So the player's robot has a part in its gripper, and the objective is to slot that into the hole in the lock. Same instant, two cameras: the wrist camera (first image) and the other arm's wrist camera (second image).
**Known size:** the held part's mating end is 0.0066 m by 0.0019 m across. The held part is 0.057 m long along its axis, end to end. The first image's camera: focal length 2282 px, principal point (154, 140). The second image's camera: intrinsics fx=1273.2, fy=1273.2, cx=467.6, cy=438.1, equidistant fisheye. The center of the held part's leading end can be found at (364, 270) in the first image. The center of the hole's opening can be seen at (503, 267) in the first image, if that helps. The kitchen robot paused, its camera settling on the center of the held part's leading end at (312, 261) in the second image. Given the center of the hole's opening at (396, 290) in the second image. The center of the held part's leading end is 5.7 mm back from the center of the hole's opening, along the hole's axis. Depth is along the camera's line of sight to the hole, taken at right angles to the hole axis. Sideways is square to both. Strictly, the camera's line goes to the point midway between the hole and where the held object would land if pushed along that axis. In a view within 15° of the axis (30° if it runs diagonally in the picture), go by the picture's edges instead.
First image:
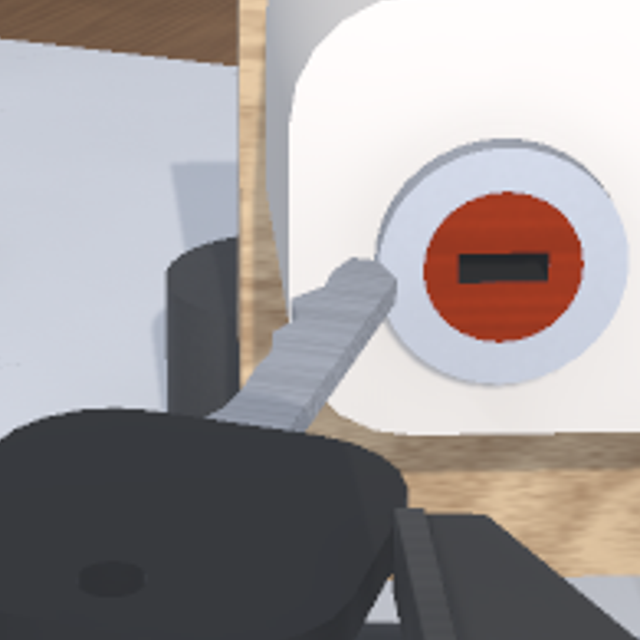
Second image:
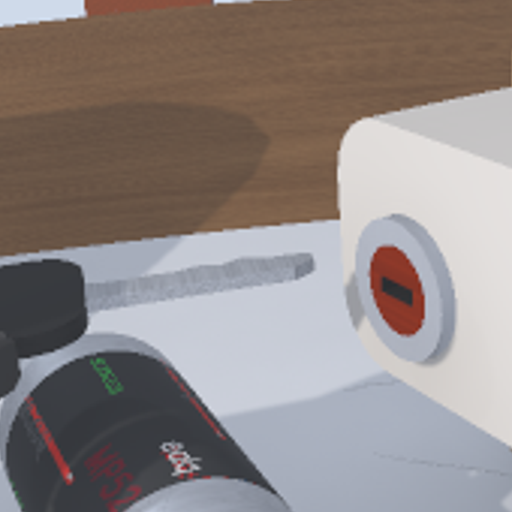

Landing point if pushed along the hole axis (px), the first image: (357, 244)
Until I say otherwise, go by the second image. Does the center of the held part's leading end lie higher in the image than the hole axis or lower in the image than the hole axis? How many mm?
7.0 mm higher
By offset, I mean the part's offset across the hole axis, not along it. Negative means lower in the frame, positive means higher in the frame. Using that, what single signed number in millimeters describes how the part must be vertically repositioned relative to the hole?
-7.0 mm
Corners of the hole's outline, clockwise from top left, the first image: (458, 253), (549, 252), (548, 281), (457, 283)
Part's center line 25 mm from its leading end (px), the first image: (262, 404)
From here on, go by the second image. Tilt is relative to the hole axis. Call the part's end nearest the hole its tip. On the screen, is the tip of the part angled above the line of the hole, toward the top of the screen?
No
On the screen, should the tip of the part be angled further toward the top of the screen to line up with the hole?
Yes
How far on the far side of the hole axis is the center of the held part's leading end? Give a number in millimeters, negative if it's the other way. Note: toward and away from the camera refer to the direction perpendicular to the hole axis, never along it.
9.4
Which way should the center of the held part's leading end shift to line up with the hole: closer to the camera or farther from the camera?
Closer
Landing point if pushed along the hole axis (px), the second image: (347, 251)
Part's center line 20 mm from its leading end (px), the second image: (166, 283)
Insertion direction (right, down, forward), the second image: [0.78, -0.32, 0.53]
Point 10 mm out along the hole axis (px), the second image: (333, 311)
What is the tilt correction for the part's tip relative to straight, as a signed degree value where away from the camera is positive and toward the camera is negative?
+19°
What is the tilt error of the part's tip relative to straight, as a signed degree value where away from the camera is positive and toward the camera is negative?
-19°
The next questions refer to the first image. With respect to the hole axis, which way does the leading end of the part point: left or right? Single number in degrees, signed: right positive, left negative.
20
